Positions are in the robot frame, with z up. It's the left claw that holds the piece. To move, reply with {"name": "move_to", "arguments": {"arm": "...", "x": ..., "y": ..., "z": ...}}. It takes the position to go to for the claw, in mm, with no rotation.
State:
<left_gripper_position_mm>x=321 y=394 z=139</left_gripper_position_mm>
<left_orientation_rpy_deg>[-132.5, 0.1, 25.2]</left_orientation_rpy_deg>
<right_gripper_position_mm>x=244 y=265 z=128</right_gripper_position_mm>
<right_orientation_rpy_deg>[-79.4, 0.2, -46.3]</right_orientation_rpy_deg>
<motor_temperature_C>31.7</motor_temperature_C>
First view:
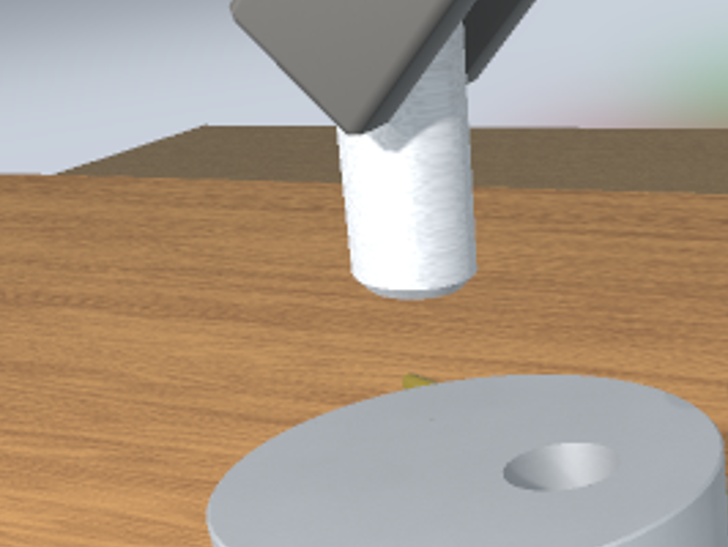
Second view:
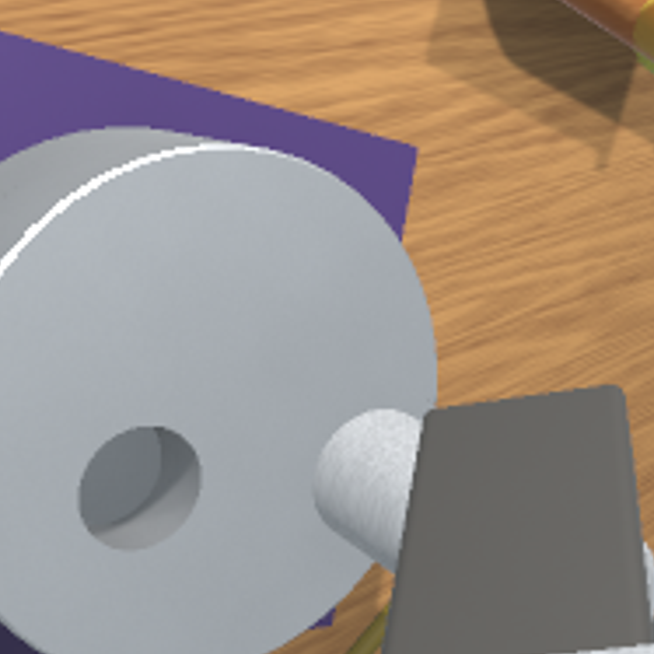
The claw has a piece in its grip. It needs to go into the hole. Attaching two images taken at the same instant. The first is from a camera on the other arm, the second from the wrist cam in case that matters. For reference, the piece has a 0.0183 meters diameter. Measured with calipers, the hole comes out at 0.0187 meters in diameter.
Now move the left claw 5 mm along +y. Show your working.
Now at x=321 y=394 z=139
Move by x=0 y=5 z=0
x: 321 + 0 = 321
y: 394 + 5 = 399
z: 139 + 0 = 139
Answer: {"name": "move_to", "arguments": {"arm": "left", "x": 321, "y": 399, "z": 139}}

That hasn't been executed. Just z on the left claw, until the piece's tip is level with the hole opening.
{"name": "move_to", "arguments": {"arm": "left", "x": 321, "y": 394, "z": 110}}

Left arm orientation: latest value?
[-132.5, 0.1, 25.2]
